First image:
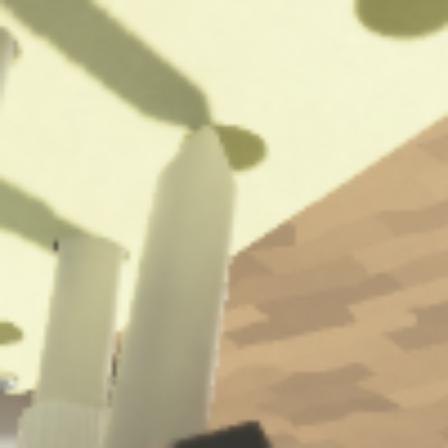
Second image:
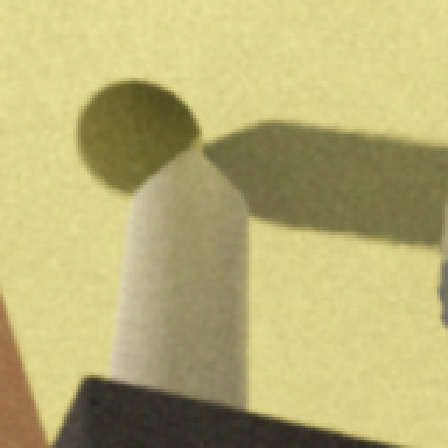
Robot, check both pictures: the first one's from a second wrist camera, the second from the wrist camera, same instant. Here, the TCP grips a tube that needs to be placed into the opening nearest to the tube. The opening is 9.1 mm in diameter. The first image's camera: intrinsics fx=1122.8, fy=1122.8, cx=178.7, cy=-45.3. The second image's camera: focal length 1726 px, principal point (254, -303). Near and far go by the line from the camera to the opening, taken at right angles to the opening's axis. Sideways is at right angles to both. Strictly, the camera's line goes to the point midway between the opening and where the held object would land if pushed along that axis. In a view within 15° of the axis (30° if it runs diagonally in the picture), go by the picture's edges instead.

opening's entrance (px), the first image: (222, 150)
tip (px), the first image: (206, 132)
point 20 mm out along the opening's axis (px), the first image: (213, 335)
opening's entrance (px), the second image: (139, 141)
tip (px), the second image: (191, 162)
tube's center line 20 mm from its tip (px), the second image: (181, 341)
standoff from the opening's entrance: 0 mm
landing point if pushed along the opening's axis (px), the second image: (192, 160)
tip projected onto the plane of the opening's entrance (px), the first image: (206, 130)
